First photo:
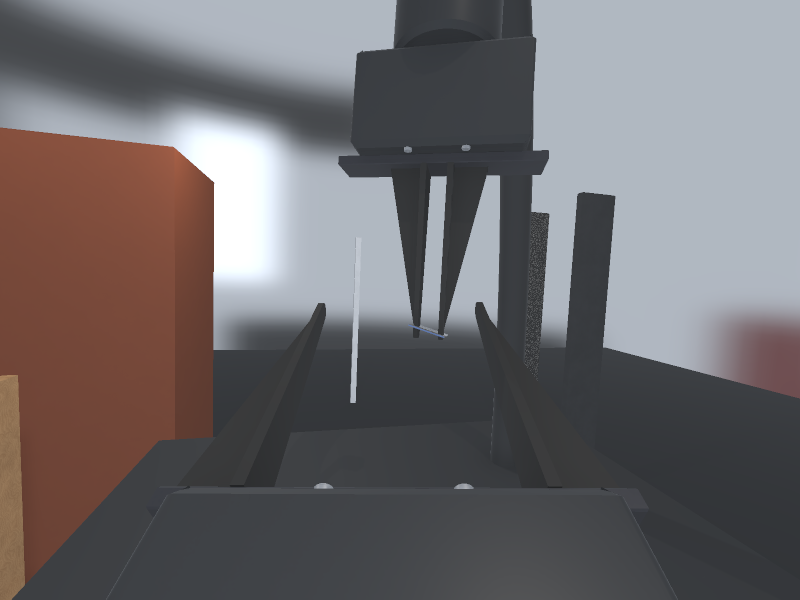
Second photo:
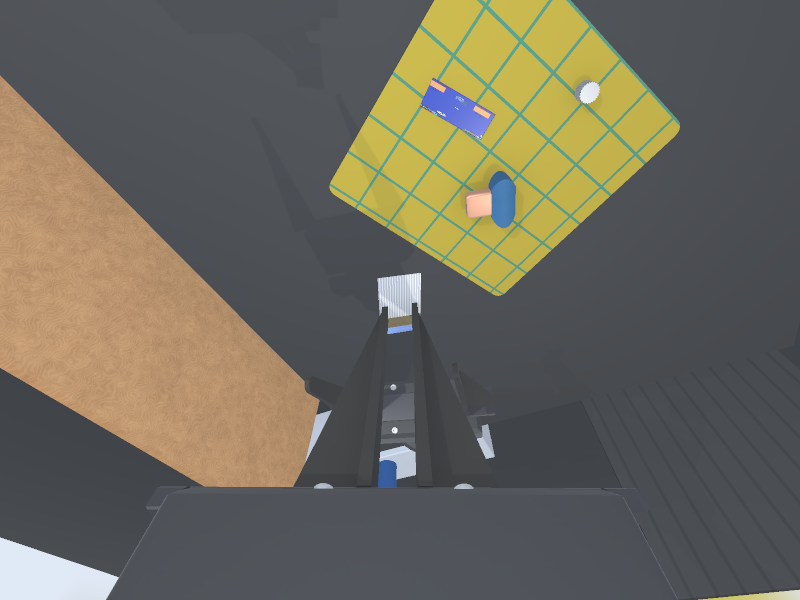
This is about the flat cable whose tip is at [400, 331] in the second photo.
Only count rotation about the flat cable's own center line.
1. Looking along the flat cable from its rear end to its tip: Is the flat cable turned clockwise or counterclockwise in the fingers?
counterclockwise
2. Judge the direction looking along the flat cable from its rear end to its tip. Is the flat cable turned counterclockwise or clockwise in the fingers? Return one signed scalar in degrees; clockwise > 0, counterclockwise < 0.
-15
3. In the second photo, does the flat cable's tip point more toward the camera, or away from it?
away
